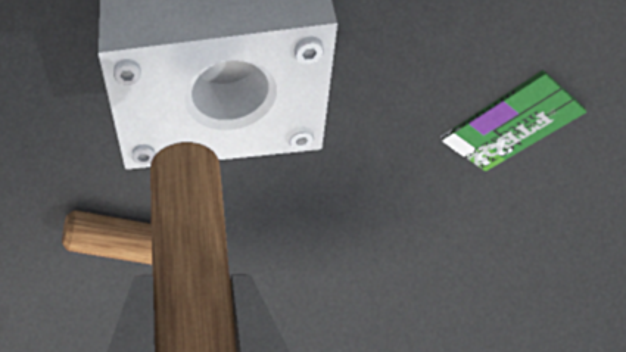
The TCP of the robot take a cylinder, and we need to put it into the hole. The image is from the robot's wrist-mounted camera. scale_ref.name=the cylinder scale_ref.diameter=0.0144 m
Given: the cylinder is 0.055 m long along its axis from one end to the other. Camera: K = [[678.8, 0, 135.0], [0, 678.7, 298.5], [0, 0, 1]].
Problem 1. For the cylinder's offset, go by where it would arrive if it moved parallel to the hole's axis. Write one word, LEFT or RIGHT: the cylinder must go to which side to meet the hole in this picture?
RIGHT
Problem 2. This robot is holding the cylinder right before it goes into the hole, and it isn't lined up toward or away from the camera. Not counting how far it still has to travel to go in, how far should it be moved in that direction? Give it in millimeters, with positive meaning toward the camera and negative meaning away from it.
-6.8 mm
